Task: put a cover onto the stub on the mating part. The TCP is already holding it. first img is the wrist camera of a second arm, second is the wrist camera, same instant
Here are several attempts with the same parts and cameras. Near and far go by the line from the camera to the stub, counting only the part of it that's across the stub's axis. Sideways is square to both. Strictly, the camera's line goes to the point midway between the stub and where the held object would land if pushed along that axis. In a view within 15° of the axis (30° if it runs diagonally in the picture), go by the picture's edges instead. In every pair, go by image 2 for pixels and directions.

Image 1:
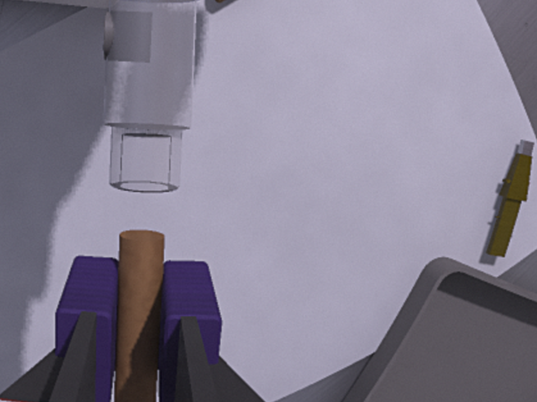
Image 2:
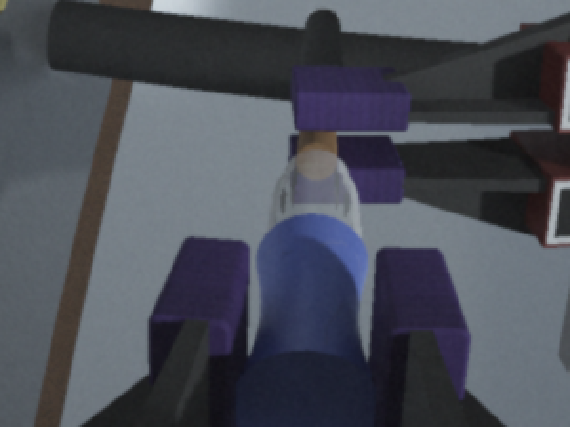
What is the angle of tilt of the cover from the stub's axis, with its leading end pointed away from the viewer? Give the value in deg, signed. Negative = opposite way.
0
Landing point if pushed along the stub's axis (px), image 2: (316,161)
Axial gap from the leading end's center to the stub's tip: 9.0 mm

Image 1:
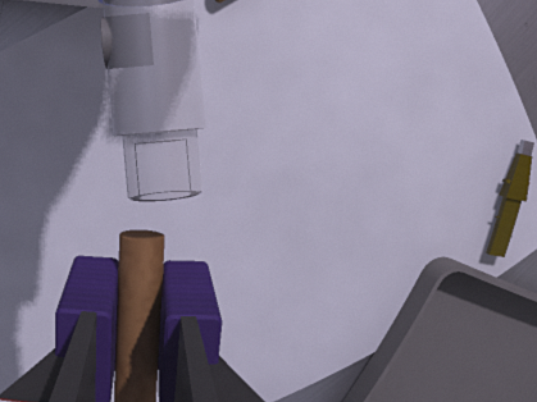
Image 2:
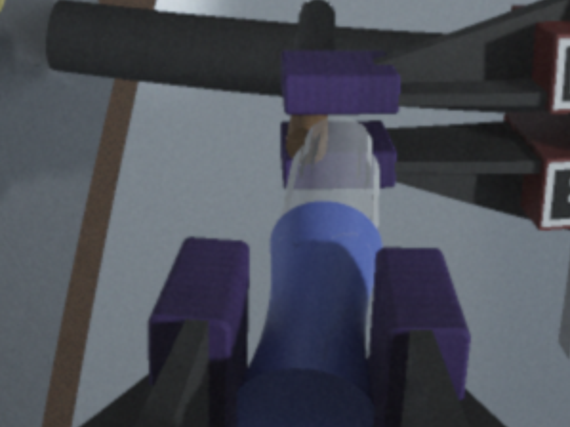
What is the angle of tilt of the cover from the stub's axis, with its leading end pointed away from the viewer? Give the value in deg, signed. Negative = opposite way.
-8
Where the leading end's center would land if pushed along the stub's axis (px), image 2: (338,130)
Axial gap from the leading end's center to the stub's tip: 8.6 mm

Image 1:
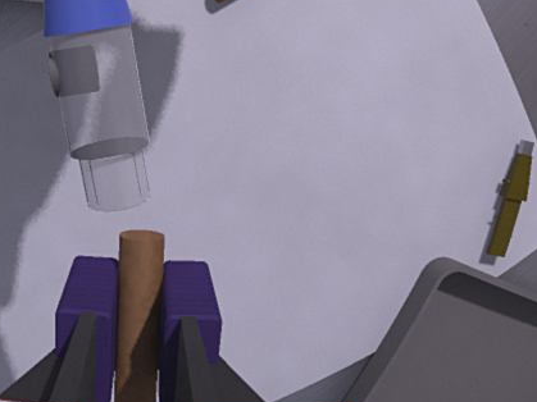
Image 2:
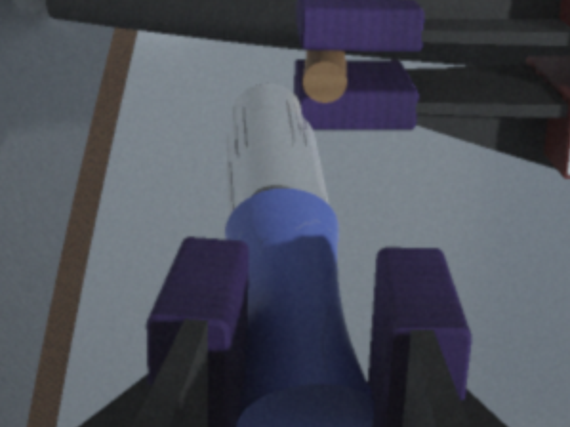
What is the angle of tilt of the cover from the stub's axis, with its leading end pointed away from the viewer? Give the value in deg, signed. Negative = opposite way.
-11
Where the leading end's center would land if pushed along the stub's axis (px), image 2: (268,103)
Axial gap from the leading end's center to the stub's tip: 4.2 mm

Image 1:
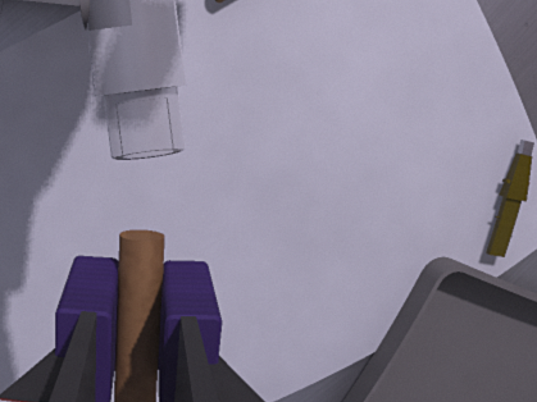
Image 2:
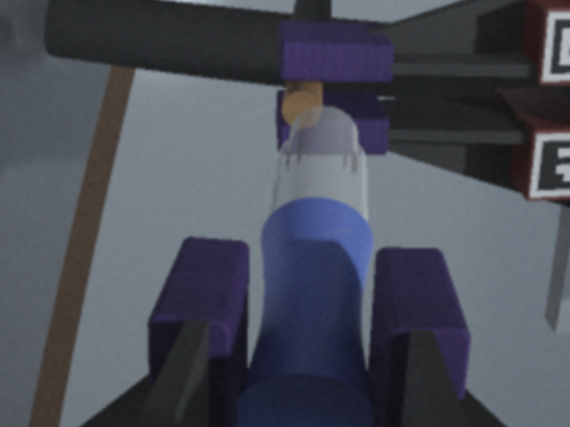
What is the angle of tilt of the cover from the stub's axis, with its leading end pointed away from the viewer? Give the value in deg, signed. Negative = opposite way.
-10
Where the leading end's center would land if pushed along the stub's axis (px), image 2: (324,109)
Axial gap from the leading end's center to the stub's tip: 15.4 mm

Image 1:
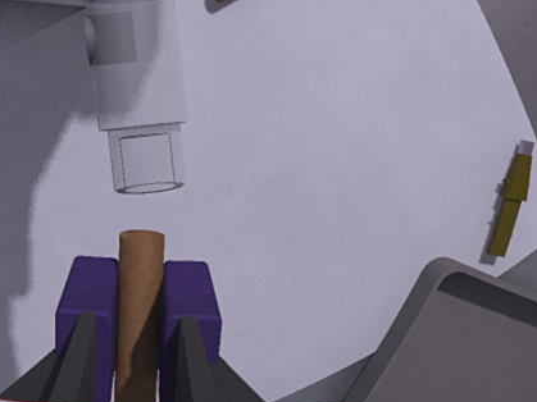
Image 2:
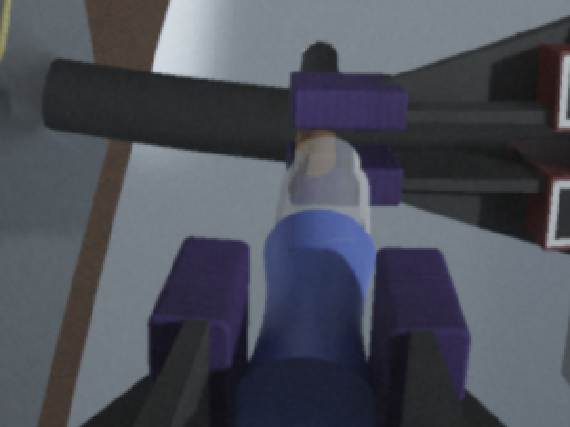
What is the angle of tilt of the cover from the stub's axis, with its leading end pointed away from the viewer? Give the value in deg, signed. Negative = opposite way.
-9
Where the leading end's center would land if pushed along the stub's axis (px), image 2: (327,153)
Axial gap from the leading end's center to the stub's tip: 9.2 mm

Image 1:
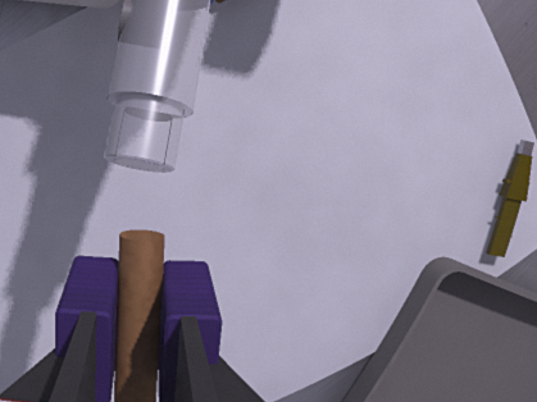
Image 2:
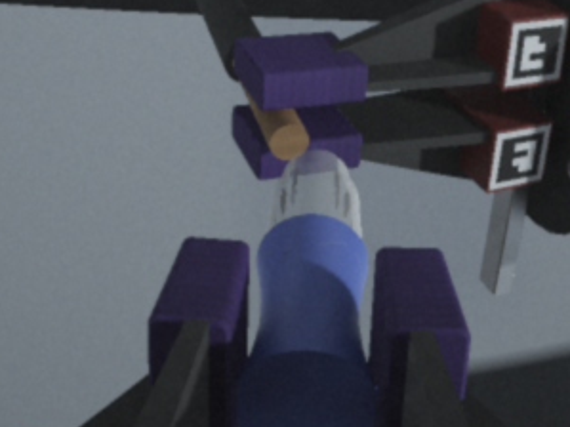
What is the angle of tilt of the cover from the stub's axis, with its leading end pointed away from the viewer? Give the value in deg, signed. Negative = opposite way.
15
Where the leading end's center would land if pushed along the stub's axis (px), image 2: (298,146)
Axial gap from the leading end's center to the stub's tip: 13.1 mm
